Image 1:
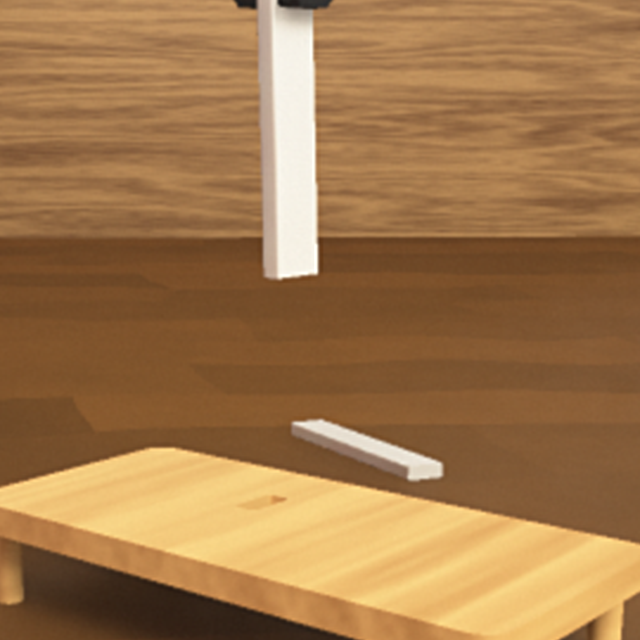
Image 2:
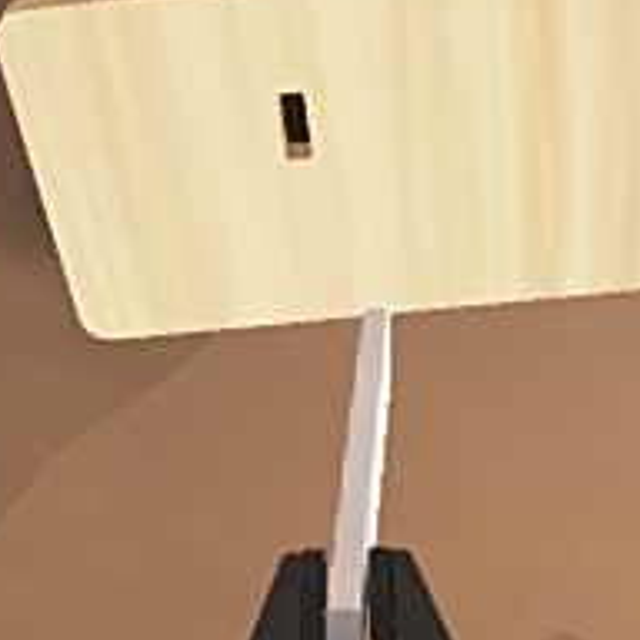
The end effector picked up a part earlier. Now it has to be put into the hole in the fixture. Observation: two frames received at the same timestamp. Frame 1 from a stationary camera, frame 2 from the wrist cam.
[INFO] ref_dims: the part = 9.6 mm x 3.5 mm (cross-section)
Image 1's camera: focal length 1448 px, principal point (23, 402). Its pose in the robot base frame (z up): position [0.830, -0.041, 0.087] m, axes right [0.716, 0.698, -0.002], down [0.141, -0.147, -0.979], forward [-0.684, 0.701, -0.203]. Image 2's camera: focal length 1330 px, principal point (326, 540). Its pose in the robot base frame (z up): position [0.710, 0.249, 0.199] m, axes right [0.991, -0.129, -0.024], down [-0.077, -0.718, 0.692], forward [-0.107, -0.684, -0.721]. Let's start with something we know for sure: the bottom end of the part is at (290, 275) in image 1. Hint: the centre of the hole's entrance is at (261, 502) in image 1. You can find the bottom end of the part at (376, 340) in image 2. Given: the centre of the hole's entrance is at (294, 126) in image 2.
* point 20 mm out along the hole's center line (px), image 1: (265, 389)
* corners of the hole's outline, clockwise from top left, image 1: (233, 506), (268, 494), (289, 498), (254, 510)
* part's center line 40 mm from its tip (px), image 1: (285, 15)
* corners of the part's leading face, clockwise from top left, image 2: (362, 308), (390, 309), (390, 371), (363, 370)
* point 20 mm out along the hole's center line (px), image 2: (288, 196)
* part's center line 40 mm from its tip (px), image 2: (352, 564)
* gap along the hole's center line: 41.3 mm
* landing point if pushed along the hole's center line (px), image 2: (376, 179)
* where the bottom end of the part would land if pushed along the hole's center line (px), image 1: (281, 526)
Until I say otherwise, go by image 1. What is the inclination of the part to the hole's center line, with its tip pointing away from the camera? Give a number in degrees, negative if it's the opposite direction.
-2
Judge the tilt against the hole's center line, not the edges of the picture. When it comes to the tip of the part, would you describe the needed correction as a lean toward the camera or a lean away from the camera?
Away
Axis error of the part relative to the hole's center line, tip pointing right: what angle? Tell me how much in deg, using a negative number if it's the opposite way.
3
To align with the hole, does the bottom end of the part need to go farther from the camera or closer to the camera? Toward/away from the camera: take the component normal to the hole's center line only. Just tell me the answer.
farther
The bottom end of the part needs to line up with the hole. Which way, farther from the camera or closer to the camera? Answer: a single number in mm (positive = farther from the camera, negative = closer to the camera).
14.1
